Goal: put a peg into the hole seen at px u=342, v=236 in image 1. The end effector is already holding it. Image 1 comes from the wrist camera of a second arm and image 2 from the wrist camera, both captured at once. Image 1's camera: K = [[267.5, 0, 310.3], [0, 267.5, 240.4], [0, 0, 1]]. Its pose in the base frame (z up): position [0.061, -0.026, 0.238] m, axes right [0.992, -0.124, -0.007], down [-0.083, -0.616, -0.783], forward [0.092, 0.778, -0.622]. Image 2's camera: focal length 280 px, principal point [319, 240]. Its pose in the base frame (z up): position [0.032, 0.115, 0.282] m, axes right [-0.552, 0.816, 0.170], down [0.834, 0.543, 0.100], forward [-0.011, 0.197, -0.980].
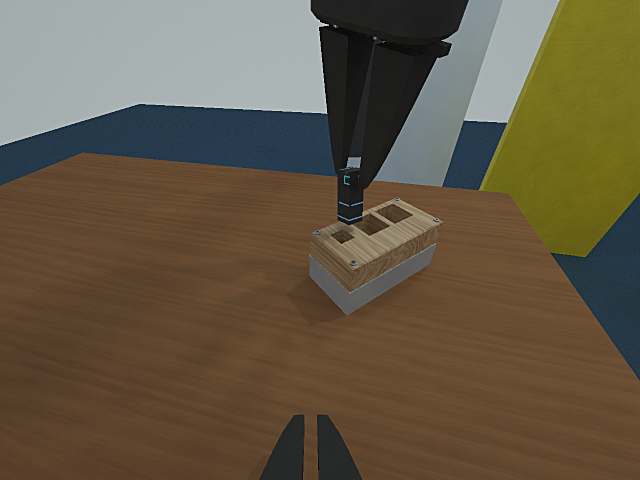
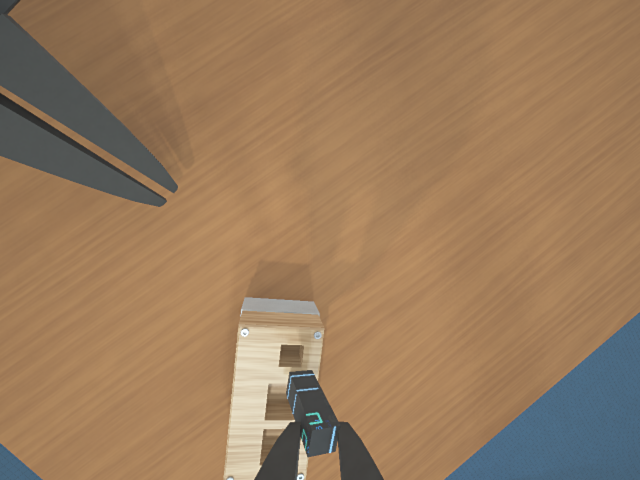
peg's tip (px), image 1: [349, 220]
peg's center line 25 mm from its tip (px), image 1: [350, 198]
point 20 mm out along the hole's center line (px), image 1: [343, 220]
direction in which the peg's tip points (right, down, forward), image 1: [0.05, 0.89, 0.44]
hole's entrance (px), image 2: [291, 356]
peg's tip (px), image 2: [299, 381]
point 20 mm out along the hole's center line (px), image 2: [293, 369]
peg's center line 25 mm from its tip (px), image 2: [309, 405]
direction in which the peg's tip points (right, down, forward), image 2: [-0.35, -0.20, 0.92]
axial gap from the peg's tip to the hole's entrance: 10 mm
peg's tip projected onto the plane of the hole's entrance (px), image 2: [297, 374]
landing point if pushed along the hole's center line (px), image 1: [349, 228]
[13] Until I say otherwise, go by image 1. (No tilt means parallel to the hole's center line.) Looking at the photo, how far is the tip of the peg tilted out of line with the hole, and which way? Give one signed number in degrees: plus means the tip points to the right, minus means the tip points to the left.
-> 4.0°
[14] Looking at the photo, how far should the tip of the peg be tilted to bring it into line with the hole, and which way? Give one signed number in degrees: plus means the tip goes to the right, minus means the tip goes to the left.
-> -4.0°
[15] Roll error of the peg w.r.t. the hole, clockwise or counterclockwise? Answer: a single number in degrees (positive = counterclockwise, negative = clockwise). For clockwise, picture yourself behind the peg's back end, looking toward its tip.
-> -1.2
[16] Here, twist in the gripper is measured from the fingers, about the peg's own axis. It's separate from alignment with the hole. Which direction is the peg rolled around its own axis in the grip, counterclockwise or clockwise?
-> clockwise
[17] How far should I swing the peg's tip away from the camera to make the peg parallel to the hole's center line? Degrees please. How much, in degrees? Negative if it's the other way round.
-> 11.6
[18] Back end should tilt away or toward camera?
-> toward
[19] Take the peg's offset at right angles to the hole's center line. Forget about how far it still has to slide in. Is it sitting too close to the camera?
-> No
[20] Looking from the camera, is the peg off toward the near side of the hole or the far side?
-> Far side
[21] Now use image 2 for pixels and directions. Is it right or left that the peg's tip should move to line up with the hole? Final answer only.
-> left
